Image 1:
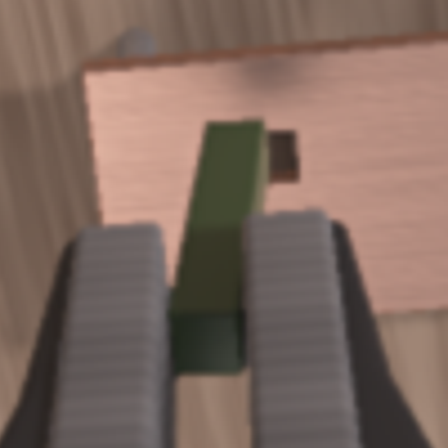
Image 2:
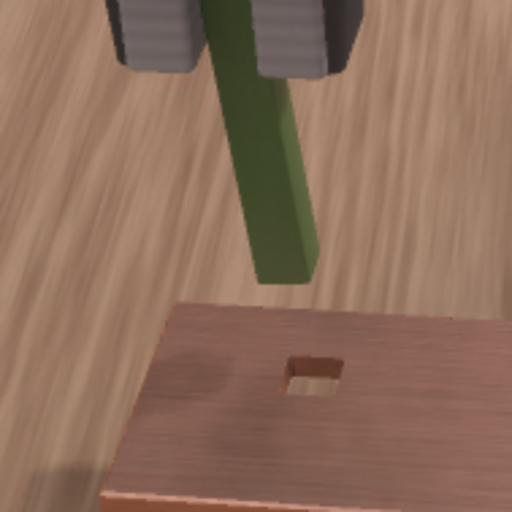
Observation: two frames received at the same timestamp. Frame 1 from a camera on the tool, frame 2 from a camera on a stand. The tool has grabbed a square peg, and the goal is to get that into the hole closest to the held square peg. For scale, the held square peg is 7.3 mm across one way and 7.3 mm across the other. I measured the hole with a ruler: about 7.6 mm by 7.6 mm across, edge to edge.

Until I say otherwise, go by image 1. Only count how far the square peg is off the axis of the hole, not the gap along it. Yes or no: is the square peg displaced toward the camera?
Yes
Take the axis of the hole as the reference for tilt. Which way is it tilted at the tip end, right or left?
right
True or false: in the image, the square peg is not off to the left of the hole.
False
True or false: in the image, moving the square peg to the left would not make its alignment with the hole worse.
False
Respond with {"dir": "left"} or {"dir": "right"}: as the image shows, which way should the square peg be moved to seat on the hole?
{"dir": "right"}
